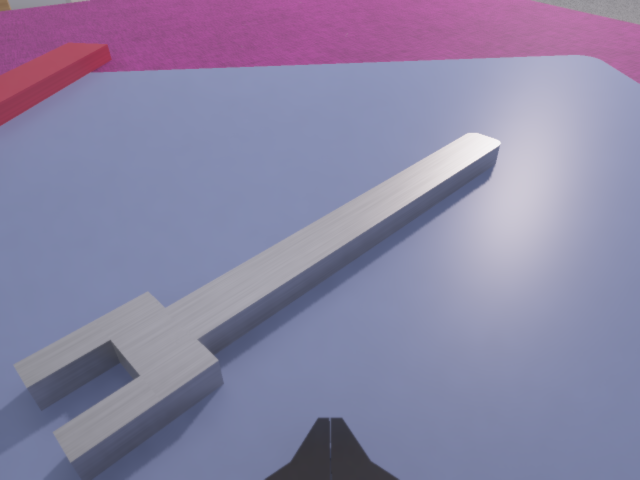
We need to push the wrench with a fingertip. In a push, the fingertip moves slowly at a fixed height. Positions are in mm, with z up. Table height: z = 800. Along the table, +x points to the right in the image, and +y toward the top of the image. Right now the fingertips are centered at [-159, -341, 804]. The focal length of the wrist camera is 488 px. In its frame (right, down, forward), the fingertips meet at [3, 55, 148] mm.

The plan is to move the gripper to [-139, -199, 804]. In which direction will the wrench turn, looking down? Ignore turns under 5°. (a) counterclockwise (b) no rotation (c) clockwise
a

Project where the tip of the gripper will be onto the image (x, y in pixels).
[361, 181]

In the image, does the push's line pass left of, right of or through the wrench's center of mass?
Right of it

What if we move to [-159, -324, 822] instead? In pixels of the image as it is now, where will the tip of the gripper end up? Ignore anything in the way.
[328, 337]

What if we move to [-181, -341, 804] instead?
[256, 423]
